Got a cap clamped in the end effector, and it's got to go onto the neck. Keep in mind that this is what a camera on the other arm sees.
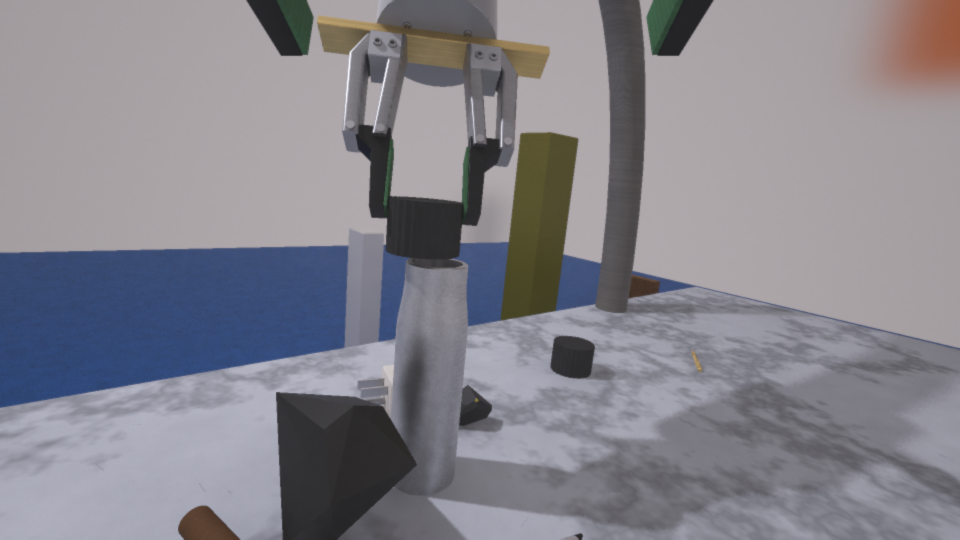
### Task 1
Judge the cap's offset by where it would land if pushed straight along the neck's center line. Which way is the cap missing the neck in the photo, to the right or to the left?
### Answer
It's missing it to the left.
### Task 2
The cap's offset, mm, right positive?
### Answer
-8.0 mm
